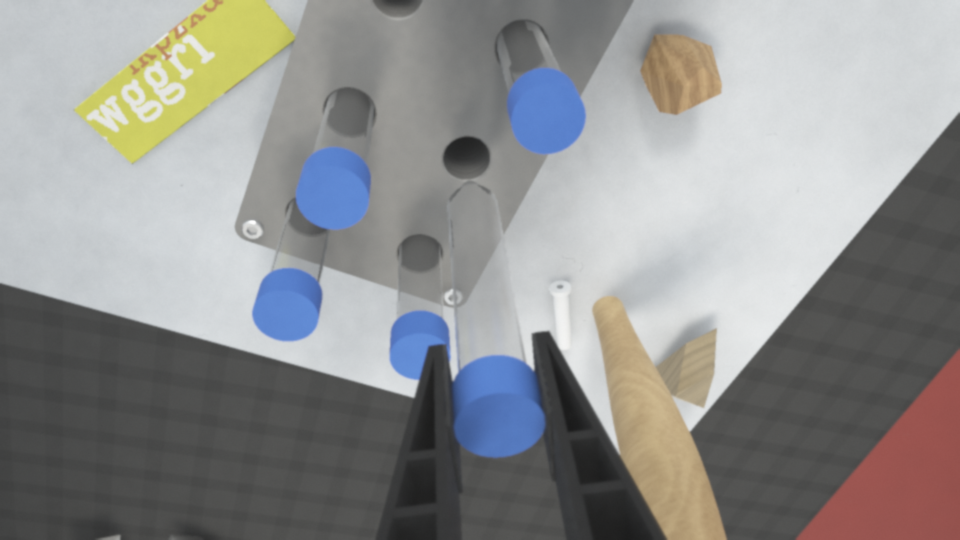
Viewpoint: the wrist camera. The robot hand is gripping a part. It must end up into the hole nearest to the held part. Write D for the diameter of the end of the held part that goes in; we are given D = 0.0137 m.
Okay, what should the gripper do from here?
It's lined up and straight, so push it straight in.
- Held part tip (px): [469, 185]
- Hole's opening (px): [466, 159]
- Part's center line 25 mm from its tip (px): [475, 232]
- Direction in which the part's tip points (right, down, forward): [-0.07, -0.57, 0.82]
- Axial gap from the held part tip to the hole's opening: 16.8 mm
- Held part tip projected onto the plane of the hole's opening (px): [466, 159]
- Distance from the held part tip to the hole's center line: 0.1 mm
